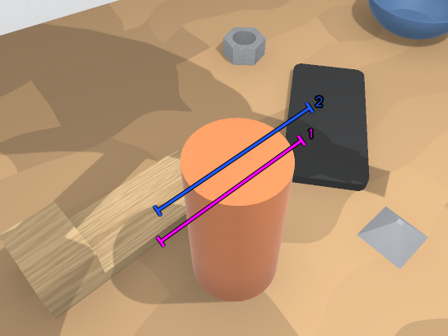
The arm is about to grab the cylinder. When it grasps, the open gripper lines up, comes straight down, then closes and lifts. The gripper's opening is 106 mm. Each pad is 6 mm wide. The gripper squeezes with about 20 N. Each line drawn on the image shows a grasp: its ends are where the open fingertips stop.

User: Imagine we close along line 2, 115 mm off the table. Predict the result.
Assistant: The fingers miss it, and close on air.
